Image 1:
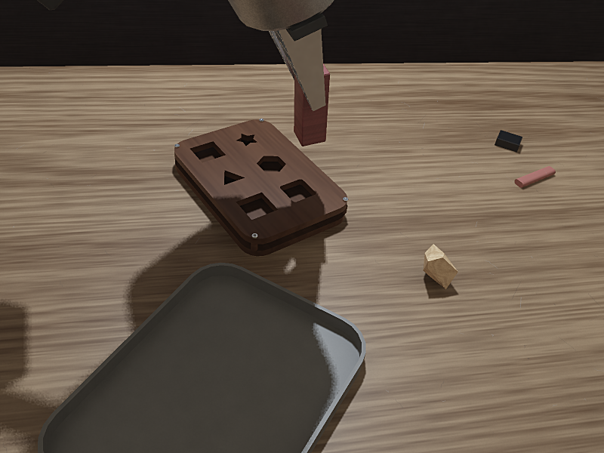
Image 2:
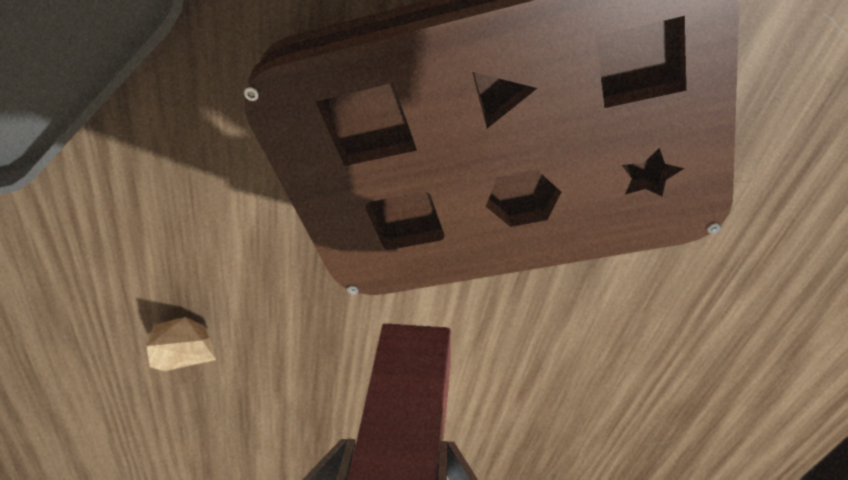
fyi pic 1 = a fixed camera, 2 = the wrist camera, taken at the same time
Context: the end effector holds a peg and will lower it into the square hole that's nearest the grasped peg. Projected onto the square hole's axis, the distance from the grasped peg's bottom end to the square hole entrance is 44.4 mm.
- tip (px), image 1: (309, 136)
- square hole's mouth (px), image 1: (297, 190)
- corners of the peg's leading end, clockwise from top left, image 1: (294, 131), (316, 127), (325, 141), (302, 146)
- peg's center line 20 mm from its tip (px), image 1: (310, 114)
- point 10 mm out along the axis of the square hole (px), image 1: (299, 180)
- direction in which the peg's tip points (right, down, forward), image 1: [-0.02, 0.66, 0.75]
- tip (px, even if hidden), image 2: (417, 347)
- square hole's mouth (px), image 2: (405, 221)
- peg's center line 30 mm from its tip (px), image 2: (402, 439)
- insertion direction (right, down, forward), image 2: [0.04, -0.68, 0.74]
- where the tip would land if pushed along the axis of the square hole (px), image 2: (423, 238)
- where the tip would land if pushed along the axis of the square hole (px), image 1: (304, 184)

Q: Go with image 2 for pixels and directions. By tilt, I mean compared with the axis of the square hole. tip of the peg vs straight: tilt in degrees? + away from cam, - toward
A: +5°

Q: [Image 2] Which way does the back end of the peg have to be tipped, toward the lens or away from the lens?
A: Away from the lens

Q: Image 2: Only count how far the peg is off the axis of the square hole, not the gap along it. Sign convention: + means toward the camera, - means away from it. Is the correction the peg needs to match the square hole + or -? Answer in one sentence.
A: The correction is +.

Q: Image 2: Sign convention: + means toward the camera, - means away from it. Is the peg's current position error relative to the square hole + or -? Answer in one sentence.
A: The error is -.

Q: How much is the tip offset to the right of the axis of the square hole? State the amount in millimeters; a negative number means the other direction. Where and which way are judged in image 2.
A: 6.1

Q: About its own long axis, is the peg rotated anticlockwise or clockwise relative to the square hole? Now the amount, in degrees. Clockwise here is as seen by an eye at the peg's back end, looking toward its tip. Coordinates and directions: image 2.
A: clockwise, 15°

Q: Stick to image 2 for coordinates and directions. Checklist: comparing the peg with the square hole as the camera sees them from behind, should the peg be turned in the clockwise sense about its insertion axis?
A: No

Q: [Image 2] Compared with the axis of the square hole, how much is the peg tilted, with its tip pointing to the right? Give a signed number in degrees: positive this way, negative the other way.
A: 4

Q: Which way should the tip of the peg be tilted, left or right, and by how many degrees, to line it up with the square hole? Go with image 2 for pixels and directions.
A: Left, 4 degrees
